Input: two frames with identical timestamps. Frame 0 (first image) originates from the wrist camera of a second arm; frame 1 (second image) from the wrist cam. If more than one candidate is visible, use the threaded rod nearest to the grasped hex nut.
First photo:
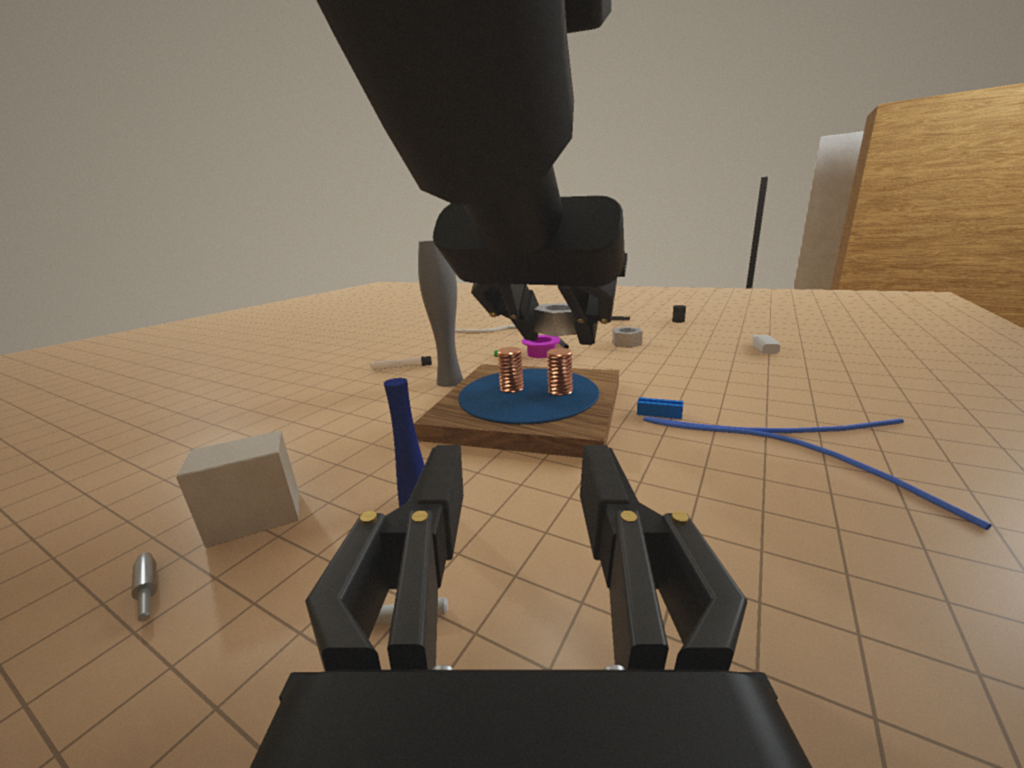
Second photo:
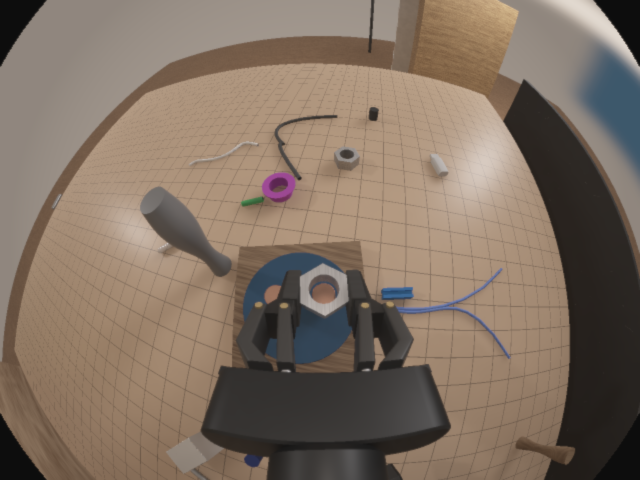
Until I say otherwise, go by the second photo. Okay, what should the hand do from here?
Tilt the grasped hex nut's rear end 2° to the left, pivoting on its bottom. Shift the grasped hex nut 4.3 mm toward the top of the picture. Then push it straight on.
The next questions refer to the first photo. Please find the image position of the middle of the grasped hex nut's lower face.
(558, 330)
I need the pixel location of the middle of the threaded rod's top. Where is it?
(559, 351)
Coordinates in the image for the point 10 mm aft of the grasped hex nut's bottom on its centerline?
(558, 317)
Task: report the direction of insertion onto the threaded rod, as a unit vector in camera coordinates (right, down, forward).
[0.06, 0.93, 0.37]
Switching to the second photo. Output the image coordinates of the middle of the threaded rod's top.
(323, 294)
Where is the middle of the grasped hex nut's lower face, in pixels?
(323, 294)
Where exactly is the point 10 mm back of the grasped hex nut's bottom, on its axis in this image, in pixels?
(323, 291)
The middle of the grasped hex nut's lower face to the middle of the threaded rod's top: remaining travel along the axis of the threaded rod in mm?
17.8 mm
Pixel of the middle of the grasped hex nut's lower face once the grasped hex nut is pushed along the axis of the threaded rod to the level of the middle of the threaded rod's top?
(324, 299)
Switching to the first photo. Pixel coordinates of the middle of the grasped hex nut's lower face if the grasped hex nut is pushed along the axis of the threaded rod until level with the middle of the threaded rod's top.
(558, 353)
